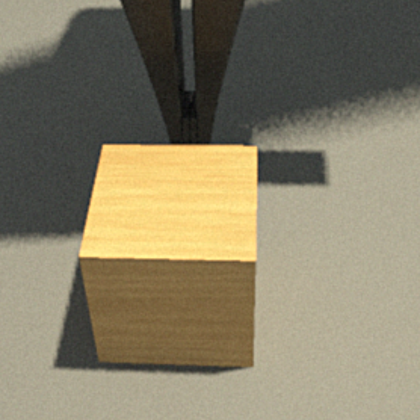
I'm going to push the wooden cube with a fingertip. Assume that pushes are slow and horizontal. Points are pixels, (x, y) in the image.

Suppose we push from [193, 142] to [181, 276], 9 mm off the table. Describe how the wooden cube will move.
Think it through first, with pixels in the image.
In the image, it goes mostly down.
The center of mass is at [177, 254]. Projected to the push's height, it's at [179, 283].
The push's line passes through the center of mass.
Pushing down, through the center of mass, slides it with almost no turn.
Answer: It slides along with almost no turn.
